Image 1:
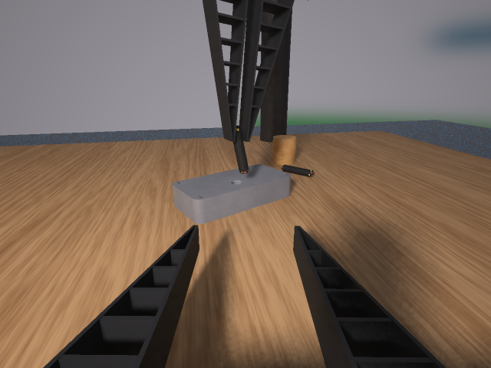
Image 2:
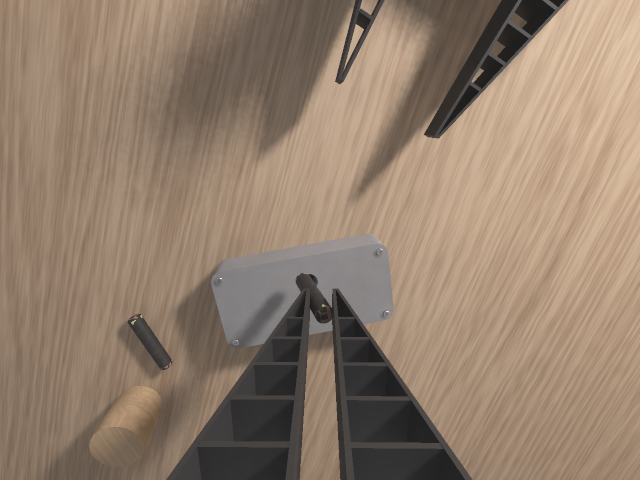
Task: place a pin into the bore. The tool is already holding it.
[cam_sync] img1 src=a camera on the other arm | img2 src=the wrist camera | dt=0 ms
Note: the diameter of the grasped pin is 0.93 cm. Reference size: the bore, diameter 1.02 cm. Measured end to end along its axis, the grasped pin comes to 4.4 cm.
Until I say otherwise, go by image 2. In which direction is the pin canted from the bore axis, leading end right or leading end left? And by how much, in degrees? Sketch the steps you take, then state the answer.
Leading end at (302, 279)
30 mm back along its center line: (316, 302)
If it were straight, that would be at (305, 302)
The difference has a component of 11.4 px right
At about 1.95 px/mm, that's 11.4 / 1.95 = 5.8 mm
Its back end leans asin(5.8 / 30) = 11° that way, so its leading end points left
Final answer: 11 degrees left
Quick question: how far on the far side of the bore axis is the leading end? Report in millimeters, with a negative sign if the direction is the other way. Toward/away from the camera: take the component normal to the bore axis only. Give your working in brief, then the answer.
Image 2: leading end at (302, 279), bore at (309, 282)
Image 1: leading end at (244, 172), bore at (236, 182)
Let g be the gap along the axis, d the offset away from image 2's camera, and s the offset to the right in image 2
s ≈ -3.8 mm
In image 2 it looks -2.4 mm out along the axis: 0.41 g + 0.91 d + 0.02 s = -2.4
In image 1 it looks 9.0 mm out along the axis: 0.94 g + 0.28 d - 0.18 s = 9.0
Solving: g = 11.1 mm, d = -7.6 mm
Final answer: -7.6
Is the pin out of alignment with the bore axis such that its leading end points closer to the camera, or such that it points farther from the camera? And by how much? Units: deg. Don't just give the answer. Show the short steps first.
Leading end at (302, 279)
30 mm back along its center line: (316, 302)
If it were straight, that would be at (305, 302)
The difference has a component of 2.0 px farther from the camera
At about 1.75 px/mm, that's 2.0 / 1.75 = 1.1 mm
Its back end leans asin(1.1 / 30) = 2° that way, so its leading end points closer to the camera
Final answer: 2 degrees closer
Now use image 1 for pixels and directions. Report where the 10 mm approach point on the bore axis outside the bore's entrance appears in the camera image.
(236, 172)
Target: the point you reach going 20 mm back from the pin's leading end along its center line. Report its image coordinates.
(240, 152)
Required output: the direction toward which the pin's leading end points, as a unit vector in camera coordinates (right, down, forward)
[0.19, 0.89, 0.41]
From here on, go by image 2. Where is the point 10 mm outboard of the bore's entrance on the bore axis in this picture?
(310, 289)
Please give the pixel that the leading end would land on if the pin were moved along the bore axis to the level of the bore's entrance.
(301, 272)
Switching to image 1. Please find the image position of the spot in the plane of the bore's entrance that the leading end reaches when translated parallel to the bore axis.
(244, 183)
